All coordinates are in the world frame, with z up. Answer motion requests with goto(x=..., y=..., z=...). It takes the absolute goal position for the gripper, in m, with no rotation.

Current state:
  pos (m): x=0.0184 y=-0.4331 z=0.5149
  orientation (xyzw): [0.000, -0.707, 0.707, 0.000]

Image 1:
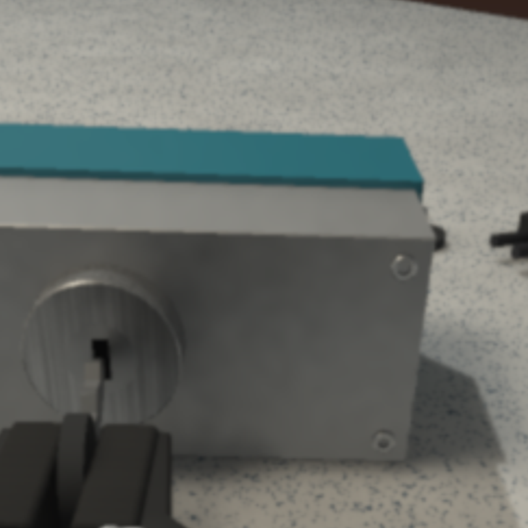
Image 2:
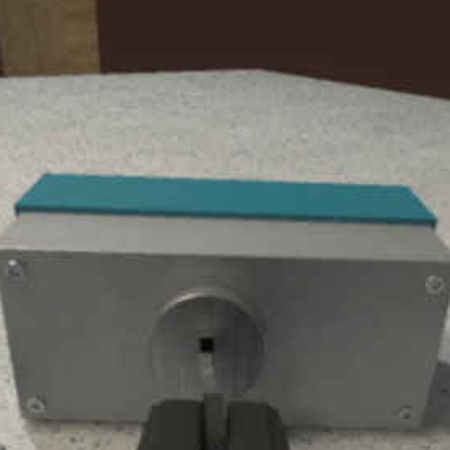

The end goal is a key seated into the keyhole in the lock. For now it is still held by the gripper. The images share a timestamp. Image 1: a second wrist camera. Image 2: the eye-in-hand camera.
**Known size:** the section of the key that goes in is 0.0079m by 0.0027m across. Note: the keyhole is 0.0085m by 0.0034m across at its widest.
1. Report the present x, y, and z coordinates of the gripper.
x=0.0184 y=-0.4331 z=0.5149
